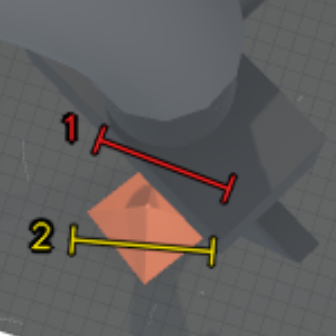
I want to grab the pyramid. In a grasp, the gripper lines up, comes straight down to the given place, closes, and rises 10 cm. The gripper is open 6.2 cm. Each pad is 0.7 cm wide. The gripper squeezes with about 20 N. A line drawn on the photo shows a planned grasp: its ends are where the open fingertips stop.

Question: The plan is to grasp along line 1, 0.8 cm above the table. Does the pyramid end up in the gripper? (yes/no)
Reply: no
